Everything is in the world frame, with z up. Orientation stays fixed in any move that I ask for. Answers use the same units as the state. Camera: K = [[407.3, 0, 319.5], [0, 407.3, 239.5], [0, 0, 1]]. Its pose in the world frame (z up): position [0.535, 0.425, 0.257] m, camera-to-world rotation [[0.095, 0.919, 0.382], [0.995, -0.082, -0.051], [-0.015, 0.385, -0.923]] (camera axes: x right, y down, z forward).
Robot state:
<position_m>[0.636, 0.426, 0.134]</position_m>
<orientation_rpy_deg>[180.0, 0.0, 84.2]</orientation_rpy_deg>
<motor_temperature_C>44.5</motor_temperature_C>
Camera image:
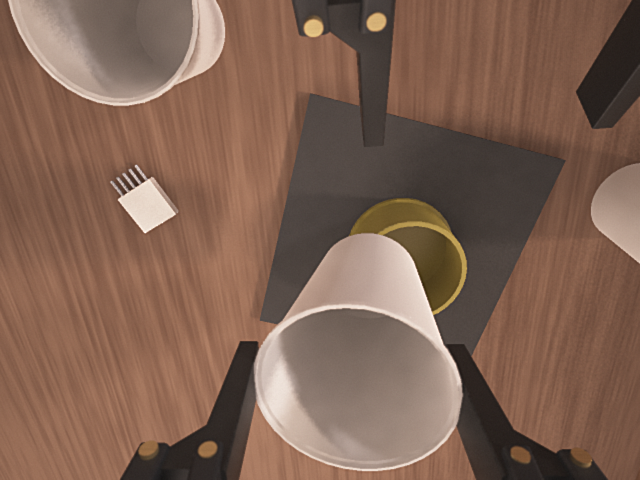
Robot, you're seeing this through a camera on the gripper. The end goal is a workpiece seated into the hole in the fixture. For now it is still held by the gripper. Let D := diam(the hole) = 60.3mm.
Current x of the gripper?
0.636 m
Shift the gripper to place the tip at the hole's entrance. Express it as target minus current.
[0.012, 0.026, -0.022]
